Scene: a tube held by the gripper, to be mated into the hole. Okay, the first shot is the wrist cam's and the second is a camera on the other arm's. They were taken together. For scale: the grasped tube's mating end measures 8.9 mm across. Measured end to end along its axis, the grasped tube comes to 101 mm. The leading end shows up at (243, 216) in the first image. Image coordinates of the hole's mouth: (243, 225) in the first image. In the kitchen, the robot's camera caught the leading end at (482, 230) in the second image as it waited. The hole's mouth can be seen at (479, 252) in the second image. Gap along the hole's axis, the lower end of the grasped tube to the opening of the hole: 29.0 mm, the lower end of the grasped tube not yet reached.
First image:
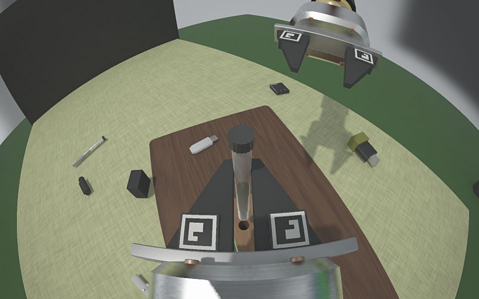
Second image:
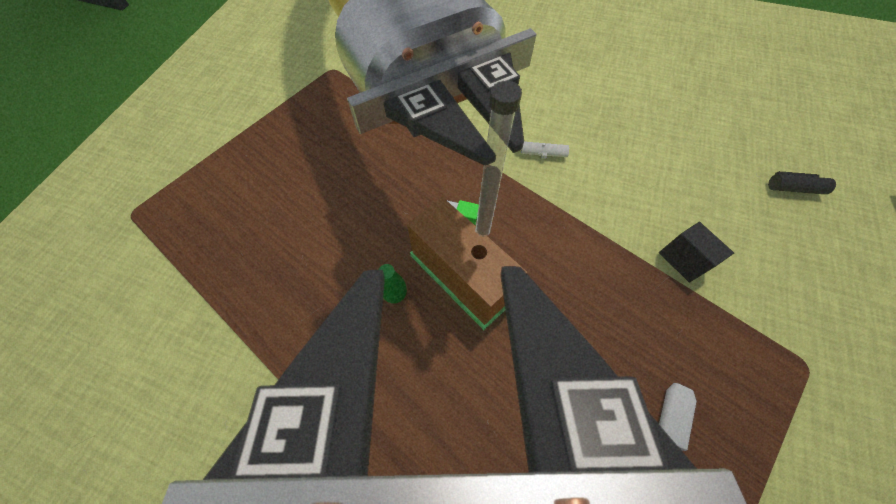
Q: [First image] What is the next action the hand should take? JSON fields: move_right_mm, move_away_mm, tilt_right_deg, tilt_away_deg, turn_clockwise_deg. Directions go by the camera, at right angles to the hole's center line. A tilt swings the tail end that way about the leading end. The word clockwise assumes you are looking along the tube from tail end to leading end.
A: {"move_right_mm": 0.0, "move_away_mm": 0.0, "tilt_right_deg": 0, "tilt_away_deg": 0, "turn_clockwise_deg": 0}
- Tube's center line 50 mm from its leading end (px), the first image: (242, 191)
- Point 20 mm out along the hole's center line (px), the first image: (243, 219)
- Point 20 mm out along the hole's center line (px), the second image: (481, 238)
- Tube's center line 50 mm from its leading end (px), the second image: (491, 179)
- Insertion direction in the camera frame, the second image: [0.03, 0.44, 0.90]
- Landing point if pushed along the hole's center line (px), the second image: (479, 252)
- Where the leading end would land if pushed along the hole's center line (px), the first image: (243, 225)
